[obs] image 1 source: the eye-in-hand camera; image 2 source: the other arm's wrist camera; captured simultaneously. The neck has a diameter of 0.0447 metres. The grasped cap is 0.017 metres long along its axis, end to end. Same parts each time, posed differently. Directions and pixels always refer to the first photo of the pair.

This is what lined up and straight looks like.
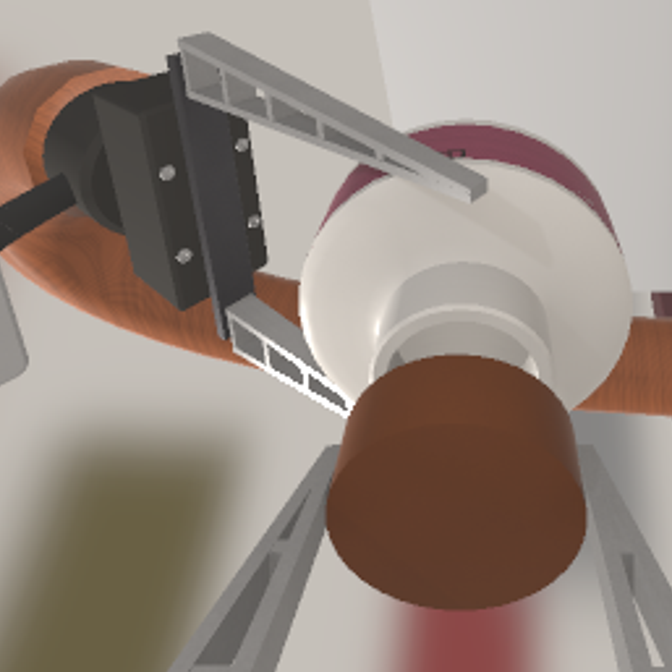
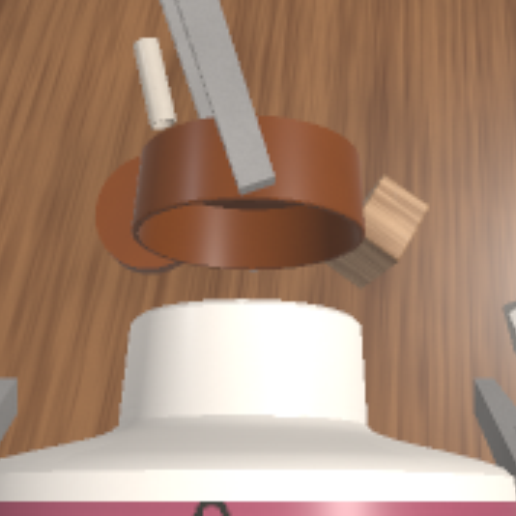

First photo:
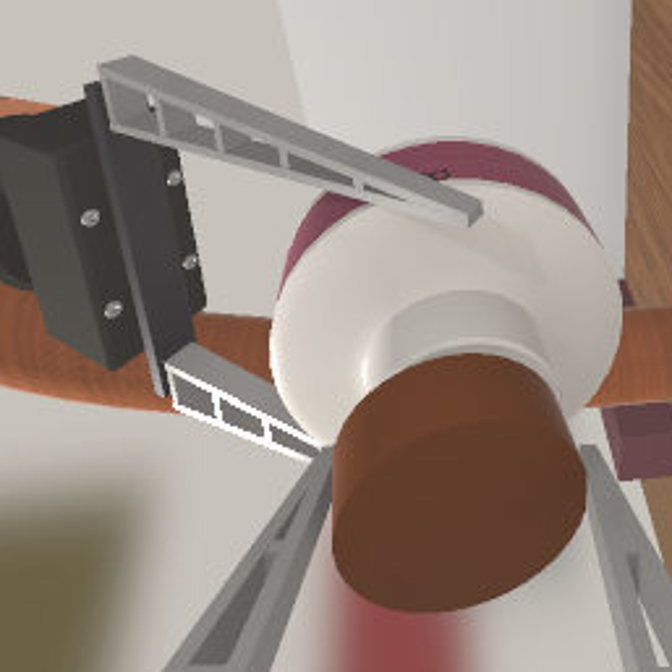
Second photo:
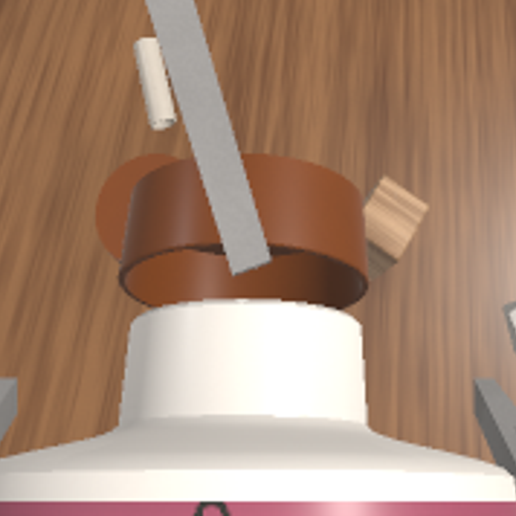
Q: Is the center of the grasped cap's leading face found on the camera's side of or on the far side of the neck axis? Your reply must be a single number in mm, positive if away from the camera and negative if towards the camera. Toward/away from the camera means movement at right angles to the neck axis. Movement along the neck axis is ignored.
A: -0.9

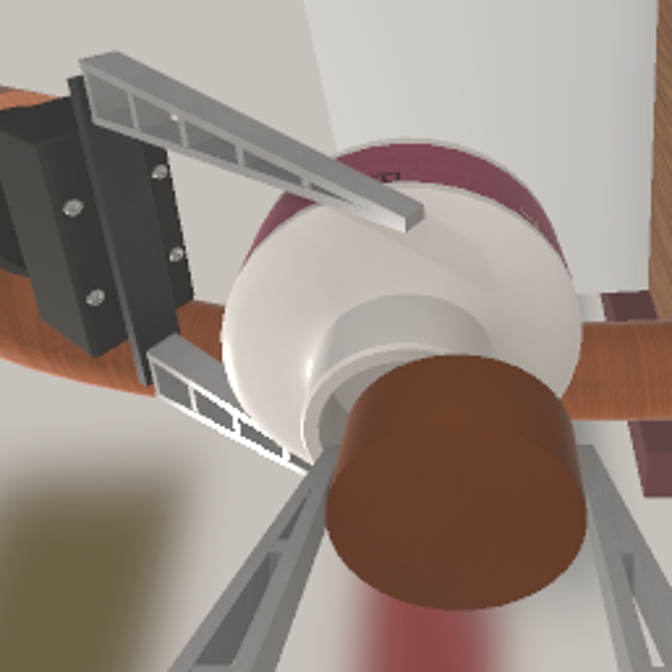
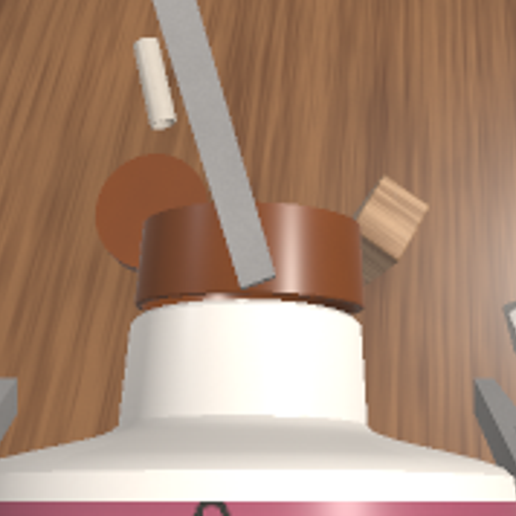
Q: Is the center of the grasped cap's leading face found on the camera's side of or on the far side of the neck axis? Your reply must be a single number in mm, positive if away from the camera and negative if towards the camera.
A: -0.3

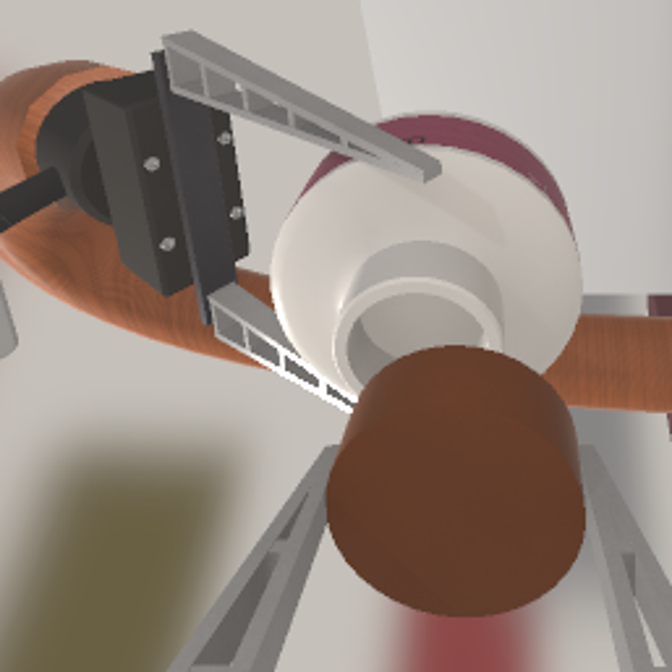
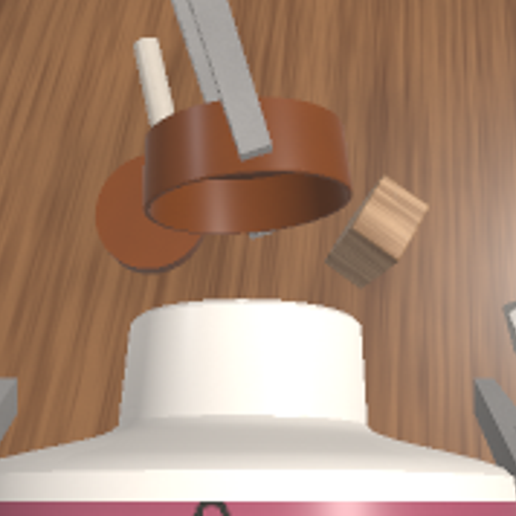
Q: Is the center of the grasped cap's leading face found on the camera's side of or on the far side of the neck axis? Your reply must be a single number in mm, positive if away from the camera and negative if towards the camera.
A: -2.0
